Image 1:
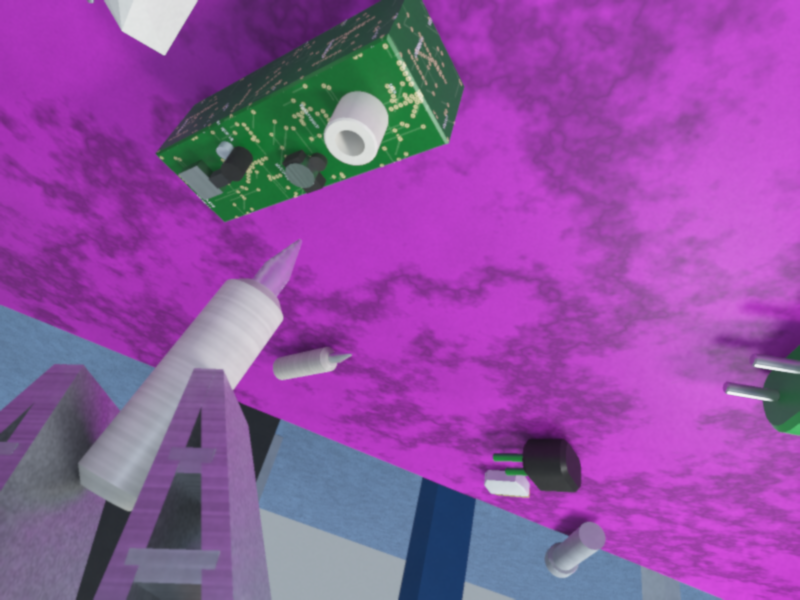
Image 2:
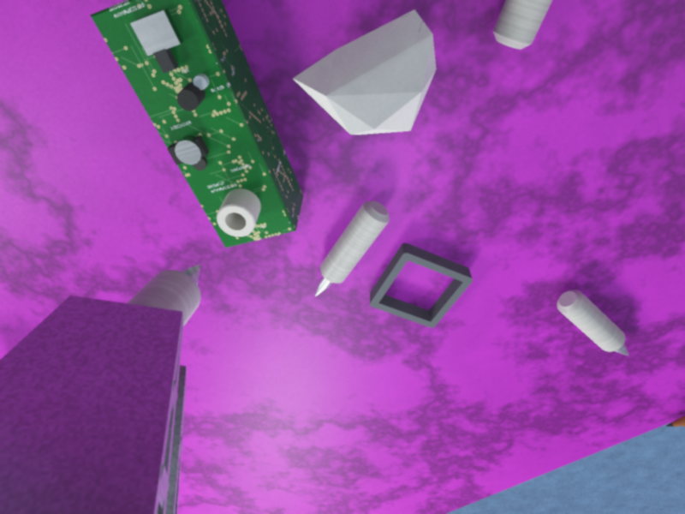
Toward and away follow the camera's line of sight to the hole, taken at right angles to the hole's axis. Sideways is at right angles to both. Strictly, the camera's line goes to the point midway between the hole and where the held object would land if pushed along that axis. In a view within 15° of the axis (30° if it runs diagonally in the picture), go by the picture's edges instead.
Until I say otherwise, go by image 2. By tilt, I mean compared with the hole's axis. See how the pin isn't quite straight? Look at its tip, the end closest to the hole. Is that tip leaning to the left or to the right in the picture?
Right
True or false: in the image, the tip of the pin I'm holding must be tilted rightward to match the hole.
False
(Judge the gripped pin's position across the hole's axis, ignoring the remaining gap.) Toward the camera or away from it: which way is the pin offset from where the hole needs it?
Toward
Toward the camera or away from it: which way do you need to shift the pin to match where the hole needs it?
Away
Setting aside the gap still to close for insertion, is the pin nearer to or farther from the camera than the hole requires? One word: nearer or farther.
nearer
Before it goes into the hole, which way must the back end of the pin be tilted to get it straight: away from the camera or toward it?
The back end must be tilted 12.1° away from the camera.
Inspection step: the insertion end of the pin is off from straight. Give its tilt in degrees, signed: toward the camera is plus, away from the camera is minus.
-12.1°
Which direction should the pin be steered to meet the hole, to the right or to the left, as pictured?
It should be steered to the right.
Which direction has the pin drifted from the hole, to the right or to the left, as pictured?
It has drifted to the left.
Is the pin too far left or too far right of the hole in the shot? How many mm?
Left, 4.0 mm
